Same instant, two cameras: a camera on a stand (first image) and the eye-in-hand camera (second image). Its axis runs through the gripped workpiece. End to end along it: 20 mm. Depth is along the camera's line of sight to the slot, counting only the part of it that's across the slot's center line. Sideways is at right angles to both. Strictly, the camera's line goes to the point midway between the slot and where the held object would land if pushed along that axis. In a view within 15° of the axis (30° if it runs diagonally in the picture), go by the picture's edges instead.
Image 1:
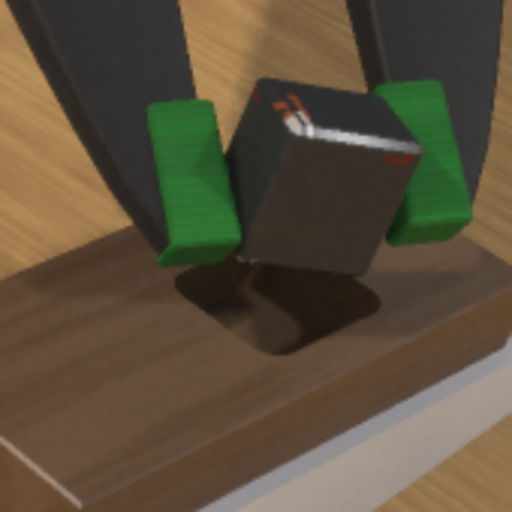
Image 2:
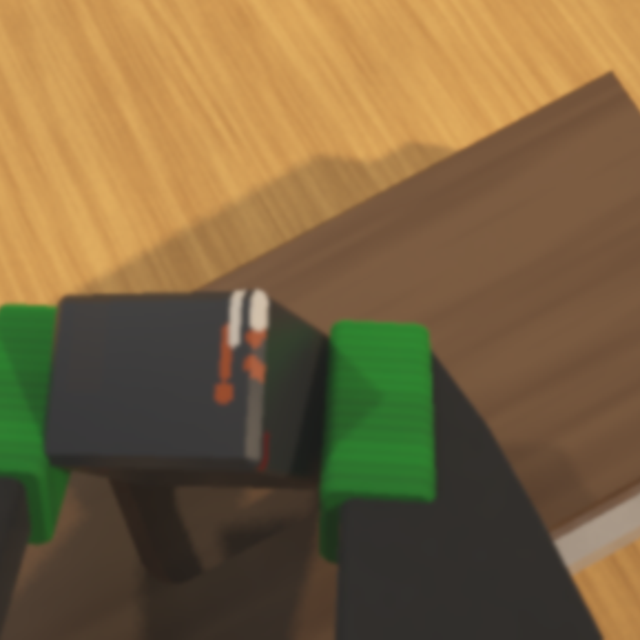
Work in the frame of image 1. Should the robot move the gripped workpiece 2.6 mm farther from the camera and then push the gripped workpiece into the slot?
Not yet. Swing the gripped workpiece's rear end 6.0° left and 7.2° closer to the camera, pivoting on its leading end. Turn it 29.4° counterclockwise, as seen from its rear end. Then make that move, and guide it straight in.
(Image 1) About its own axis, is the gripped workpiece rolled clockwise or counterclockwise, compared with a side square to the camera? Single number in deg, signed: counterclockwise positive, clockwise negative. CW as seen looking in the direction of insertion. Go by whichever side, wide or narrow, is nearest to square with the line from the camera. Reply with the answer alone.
33.0
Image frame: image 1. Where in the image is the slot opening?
(277, 292)
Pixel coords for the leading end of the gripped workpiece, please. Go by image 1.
(281, 243)
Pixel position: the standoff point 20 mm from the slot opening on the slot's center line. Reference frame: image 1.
(317, 168)
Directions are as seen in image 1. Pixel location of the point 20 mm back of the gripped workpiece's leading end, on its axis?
(341, 111)
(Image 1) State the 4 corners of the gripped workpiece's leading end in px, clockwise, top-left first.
(207, 209), (322, 226), (357, 277), (239, 261)
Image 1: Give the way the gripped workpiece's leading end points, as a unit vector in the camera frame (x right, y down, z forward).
[-0.26, 0.84, 0.48]
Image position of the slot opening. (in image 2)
(227, 443)
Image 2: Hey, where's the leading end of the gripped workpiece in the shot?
(235, 410)
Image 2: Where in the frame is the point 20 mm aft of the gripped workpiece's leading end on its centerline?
(149, 376)
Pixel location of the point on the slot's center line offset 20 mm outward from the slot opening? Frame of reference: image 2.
(181, 404)
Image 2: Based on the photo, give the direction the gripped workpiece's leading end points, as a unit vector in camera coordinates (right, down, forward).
[0.31, 0.38, 0.87]
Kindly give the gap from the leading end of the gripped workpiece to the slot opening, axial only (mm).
9.3 mm
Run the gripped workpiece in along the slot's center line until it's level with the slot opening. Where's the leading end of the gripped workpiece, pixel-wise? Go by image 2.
(253, 427)
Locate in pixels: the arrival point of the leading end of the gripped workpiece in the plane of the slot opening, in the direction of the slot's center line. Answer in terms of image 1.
(263, 300)
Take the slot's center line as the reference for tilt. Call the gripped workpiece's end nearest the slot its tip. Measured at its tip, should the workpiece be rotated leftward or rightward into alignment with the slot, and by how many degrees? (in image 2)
Leftward, 9.0°
